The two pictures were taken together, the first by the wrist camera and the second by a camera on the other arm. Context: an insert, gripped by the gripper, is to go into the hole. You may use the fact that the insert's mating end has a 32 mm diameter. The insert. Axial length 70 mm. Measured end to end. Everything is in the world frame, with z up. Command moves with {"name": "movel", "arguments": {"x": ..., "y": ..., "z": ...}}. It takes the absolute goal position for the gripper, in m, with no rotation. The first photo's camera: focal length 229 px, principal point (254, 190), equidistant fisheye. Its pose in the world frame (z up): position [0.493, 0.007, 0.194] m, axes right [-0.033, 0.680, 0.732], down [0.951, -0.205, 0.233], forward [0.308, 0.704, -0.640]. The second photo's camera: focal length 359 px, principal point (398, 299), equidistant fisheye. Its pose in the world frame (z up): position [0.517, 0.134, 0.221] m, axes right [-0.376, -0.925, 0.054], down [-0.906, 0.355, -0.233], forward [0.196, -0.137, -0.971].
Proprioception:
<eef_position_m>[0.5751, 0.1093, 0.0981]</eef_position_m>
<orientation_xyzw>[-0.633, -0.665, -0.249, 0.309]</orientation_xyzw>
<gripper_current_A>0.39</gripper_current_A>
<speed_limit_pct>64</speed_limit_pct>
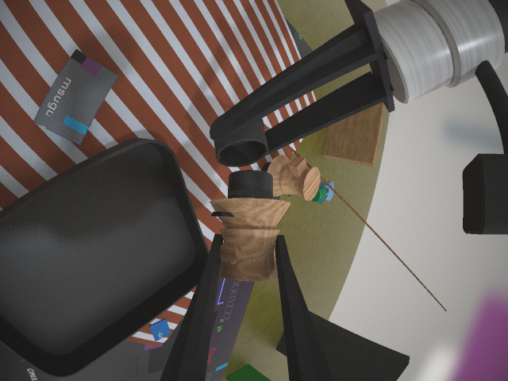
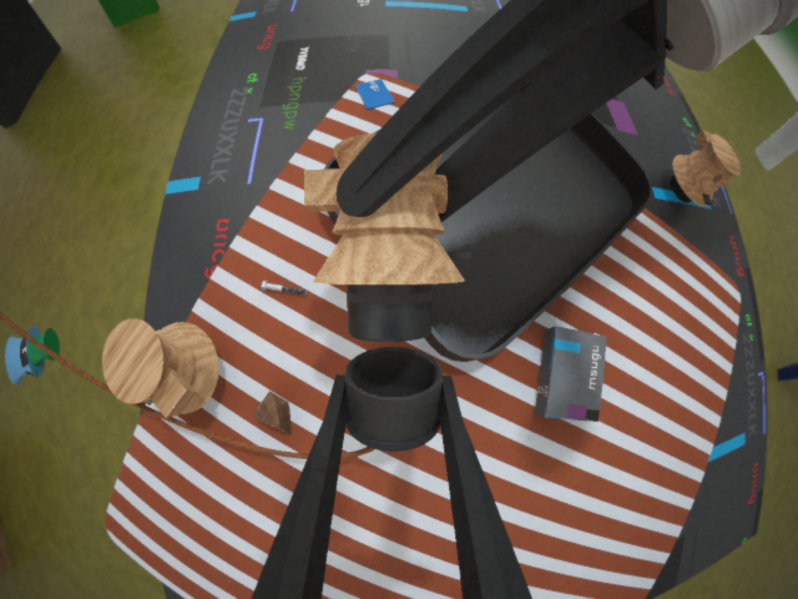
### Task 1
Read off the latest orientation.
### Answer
[-0.633, -0.665, -0.249, 0.309]

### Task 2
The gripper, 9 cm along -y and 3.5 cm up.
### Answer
{"name": "movel", "arguments": {"x": 0.5751, "y": 0.0193, "z": 0.1331}}
